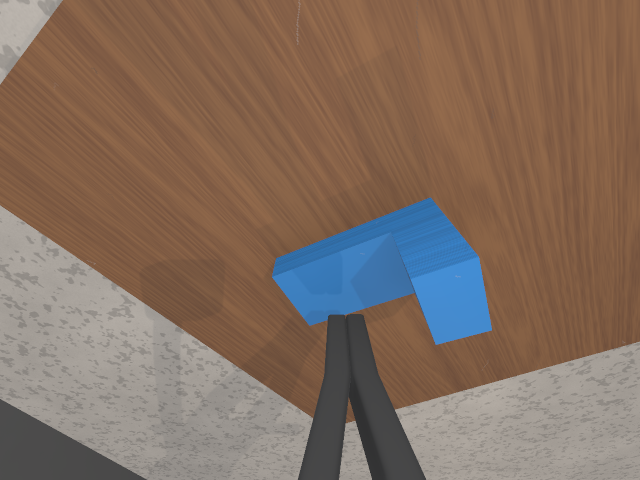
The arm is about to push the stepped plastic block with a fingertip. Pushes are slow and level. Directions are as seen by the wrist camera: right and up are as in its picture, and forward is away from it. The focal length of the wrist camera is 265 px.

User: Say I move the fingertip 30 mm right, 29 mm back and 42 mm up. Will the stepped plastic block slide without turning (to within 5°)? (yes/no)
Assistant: no

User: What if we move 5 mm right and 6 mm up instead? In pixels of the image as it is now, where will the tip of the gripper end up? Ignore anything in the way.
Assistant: (355, 317)

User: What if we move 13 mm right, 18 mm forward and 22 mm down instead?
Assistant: (366, 359)

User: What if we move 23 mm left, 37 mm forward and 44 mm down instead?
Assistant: (302, 382)
